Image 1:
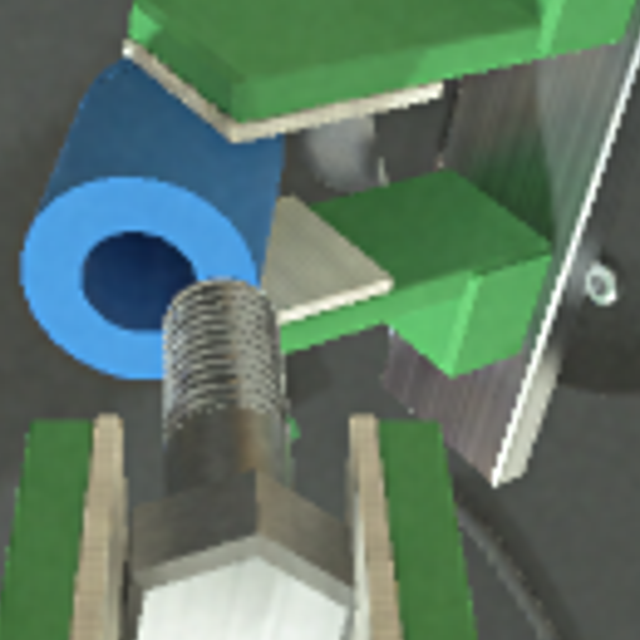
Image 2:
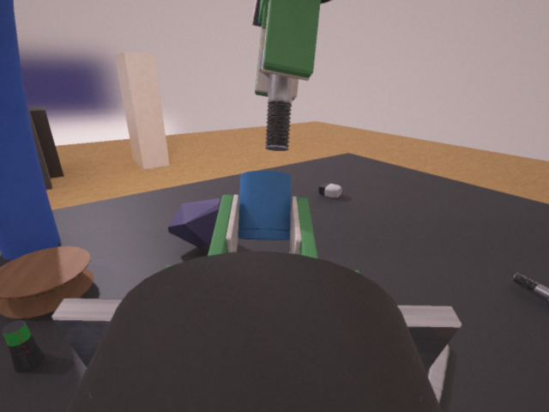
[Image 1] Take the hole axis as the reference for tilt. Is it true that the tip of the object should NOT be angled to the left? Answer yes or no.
yes
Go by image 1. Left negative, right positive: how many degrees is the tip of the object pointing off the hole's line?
-8°
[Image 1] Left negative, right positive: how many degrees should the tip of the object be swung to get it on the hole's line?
8°
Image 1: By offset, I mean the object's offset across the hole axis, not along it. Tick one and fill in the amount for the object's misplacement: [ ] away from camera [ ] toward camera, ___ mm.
Toward camera, 4.7 mm
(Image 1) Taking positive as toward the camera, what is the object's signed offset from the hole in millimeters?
+4.7 mm
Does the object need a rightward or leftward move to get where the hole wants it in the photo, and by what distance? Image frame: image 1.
Leftward, 7.8 mm
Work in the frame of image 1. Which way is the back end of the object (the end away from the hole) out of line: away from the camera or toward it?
Toward it
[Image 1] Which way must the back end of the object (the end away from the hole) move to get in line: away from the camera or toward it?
Away from the camera
